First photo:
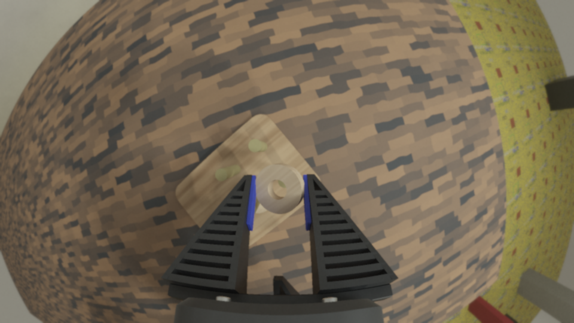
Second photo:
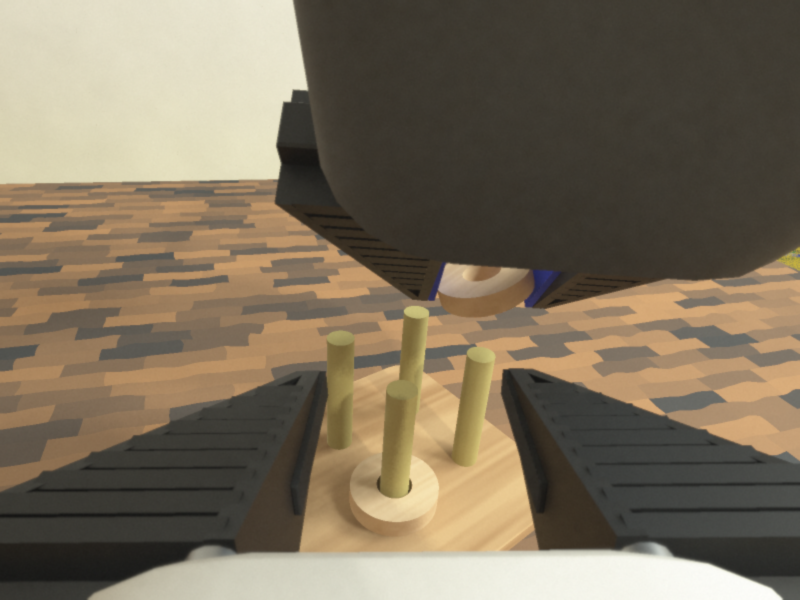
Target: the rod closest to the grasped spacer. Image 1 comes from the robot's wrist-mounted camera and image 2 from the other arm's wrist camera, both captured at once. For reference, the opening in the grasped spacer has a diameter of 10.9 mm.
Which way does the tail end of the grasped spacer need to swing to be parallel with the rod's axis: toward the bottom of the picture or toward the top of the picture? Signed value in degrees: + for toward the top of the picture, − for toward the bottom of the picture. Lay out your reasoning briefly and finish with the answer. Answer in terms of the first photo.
Leading end at x=281, y=187
10 mm back along its center line: x=274, y=191
If it were straight, that would be at x=281, y=190
The difference has a component of 0.6 px toward the bottom of the picture
At about 1.92 px/mm, that's 0.6 / 1.92 = 0.3 mm
Its tail end leans asin(0.3 / 10) = 2° that way, so its leading end points toward the top of the picture
Answer: 2
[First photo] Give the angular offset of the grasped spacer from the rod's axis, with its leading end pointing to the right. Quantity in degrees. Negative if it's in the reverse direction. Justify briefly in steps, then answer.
Leading end at x=281, y=187
10 mm back along its center line: x=274, y=191
If it were straight, that would be at x=281, y=190
The difference has a component of 6.8 px to the left
At about 1.96 px/mm, that's 6.8 / 1.96 = 3.5 mm
Its tail end leans asin(3.5 / 10) = 20° that way, so its leading end points to the right
Answer: 20
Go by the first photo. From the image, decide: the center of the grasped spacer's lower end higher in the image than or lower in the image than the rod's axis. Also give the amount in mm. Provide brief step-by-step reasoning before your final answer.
Leading end at x=281, y=187, rod at x=284, y=181
Gap along the axis ≈ 21.8 mm
Pushed straight on, it lands at x=282, y=181
Its miss has a component of 0.3 px toward the bottom of the picture
Scale that way ≈ 1.5 px/mm
Offset = 0.3 / 1.5 = 0.2 mm
Answer: 0.2 mm lower
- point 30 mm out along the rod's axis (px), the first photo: x=284, y=189
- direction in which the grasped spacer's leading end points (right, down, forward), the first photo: [0.35, -0.08, 0.94]
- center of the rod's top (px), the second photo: x=481, y=354
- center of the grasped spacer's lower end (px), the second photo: x=486, y=290
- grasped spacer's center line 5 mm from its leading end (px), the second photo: x=482, y=275
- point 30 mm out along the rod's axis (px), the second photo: x=495, y=264
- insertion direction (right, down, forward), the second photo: [-0.06, 0.88, 0.47]
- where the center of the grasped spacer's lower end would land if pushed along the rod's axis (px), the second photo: x=476, y=354
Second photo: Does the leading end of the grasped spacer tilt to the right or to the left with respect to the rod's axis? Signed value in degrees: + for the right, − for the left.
19
